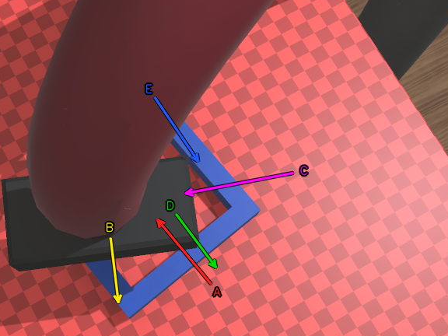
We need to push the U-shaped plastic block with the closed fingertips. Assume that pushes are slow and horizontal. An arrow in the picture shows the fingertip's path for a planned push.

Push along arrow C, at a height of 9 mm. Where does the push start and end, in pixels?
From (292, 173) to (185, 193)

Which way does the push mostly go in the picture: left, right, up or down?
left

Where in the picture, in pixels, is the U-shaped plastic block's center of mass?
(166, 229)

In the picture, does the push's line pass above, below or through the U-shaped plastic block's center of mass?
Above it

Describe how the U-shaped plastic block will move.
It slides, and turns counterclockwise by about 10° (seen from above).
